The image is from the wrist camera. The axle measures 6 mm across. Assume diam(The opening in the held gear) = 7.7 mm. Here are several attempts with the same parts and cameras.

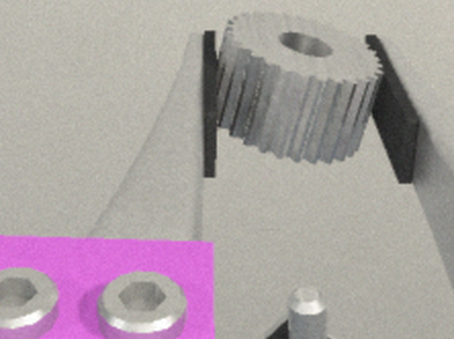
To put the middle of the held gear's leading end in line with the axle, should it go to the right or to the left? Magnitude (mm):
2.5 mm right
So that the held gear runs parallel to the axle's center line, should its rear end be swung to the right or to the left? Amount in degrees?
17 degrees left
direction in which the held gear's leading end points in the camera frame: [-0.22, 0.92, 0.31]

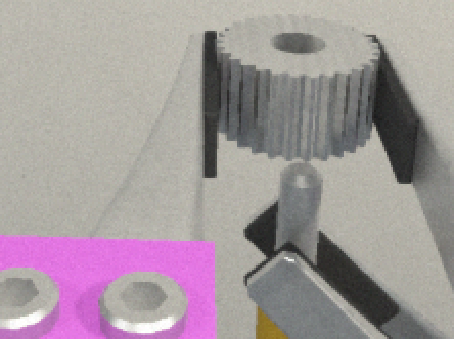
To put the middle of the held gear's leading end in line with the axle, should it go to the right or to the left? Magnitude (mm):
1.8 mm right
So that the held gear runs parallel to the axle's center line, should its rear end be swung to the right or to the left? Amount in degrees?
0 degrees
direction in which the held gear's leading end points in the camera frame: [-0.02, 0.95, 0.31]

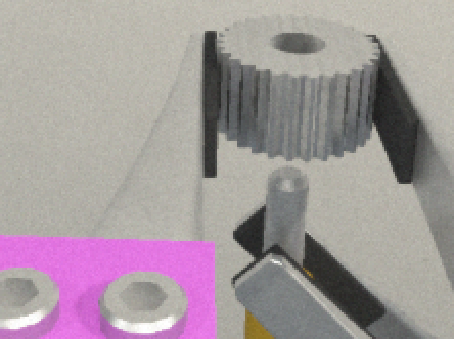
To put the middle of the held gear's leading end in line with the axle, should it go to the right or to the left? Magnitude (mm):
0.0 mm
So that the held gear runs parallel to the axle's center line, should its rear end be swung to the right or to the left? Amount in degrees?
0 degrees
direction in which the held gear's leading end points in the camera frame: [-0.02, 0.95, 0.31]

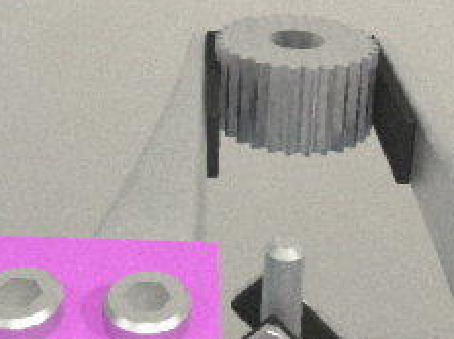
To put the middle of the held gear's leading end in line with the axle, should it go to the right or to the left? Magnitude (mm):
0.1 mm right
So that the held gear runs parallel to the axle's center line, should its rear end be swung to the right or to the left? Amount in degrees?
0 degrees
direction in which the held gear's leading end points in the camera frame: [-0.02, 0.96, 0.27]

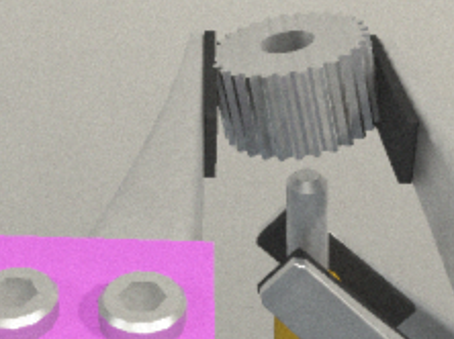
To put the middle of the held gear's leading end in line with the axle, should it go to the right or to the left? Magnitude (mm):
0.6 mm right
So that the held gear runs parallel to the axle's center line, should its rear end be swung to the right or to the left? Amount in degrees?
9 degrees right
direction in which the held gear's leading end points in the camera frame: [0.21, 0.94, 0.28]

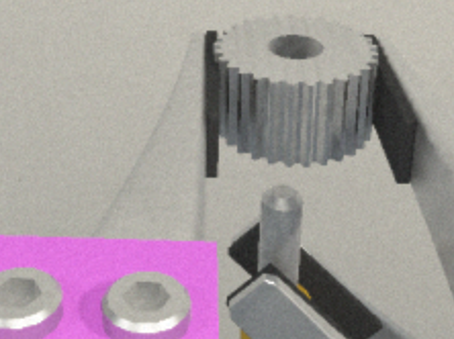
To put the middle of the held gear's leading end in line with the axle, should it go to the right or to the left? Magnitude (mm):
0.8 mm left
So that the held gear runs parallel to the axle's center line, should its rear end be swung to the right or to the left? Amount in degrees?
1 degree right
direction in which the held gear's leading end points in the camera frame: [0.01, 0.93, 0.36]

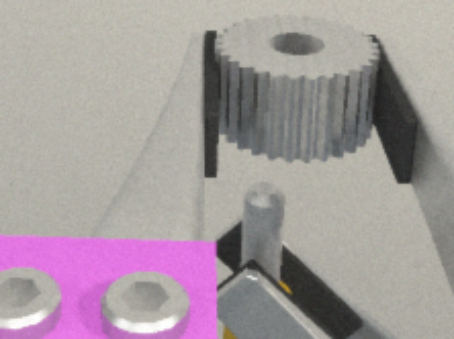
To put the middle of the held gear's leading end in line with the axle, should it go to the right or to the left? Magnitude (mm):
3.3 mm left
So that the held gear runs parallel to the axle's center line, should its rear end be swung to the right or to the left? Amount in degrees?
1 degree right
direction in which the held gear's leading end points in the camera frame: [-0.01, 0.95, 0.32]

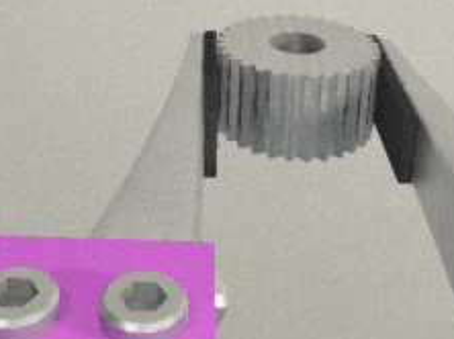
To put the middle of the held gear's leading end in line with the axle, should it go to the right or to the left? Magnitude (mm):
0.7 mm right
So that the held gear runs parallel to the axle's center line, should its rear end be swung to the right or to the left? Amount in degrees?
19 degrees right
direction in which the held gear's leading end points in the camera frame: [-0.02, 0.95, 0.31]
